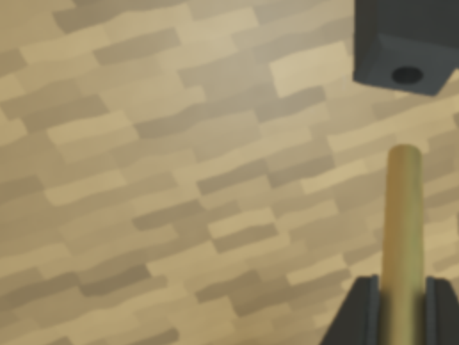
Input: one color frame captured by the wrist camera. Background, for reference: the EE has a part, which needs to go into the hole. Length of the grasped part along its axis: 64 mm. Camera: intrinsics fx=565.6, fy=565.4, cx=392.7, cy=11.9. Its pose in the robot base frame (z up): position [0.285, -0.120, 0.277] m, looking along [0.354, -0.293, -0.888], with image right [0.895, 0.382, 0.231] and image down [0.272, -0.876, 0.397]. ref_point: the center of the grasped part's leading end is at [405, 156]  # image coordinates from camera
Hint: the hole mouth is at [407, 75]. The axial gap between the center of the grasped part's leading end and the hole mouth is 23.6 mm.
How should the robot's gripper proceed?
Tilt the part's tail end 3° to the right and 17° away from the viewer, pivoting on its tip. Shift the part 0.15 cm to the right and 0.10 cm away from the viewer. Then slide it straight in.
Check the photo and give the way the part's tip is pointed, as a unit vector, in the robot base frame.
[0.18, 0.24, -0.95]
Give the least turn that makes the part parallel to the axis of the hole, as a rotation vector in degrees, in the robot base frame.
[13, 9, 5]
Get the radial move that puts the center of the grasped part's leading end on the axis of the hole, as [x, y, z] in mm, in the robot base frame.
[1.8, -0.1, -0.1]
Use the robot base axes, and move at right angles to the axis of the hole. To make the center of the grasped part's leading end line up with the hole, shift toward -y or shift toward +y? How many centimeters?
0.01 cm -y
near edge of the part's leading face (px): [404, 143]
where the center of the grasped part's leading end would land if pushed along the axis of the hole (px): [401, 74]
